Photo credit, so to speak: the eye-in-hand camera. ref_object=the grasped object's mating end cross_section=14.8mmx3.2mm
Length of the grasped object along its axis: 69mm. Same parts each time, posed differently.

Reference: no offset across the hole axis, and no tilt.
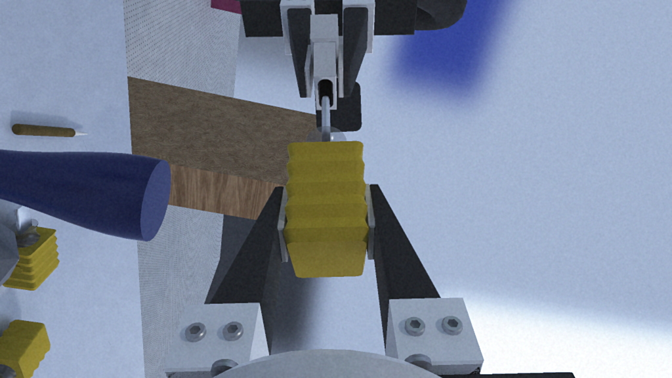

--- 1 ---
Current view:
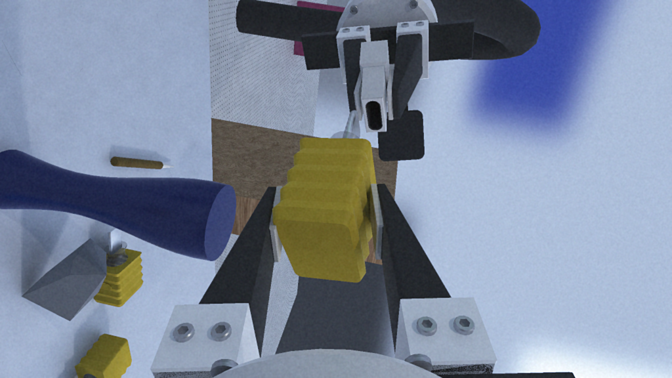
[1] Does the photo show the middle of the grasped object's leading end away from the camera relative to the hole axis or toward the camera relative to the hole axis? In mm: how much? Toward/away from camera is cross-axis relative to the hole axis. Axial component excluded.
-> 1.3 mm away

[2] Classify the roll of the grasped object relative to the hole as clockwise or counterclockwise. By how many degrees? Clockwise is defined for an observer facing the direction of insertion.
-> 1 deg counterclockwise

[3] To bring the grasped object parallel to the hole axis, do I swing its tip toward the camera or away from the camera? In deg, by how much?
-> 6 deg toward
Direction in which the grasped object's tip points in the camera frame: [0.21, -0.74, 0.64]
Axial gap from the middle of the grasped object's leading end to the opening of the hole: 2.5 mm

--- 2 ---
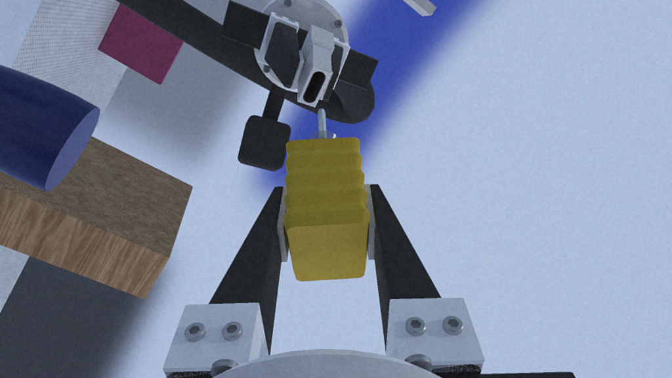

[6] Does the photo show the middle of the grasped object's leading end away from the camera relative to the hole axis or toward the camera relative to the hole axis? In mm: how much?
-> 2.9 mm away

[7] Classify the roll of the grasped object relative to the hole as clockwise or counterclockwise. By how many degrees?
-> 25 deg counterclockwise

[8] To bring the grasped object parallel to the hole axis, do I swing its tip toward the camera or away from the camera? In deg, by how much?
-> 3 deg away
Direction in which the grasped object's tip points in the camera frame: [-0.06, -0.76, 0.65]
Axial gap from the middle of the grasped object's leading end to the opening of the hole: 20.9 mm
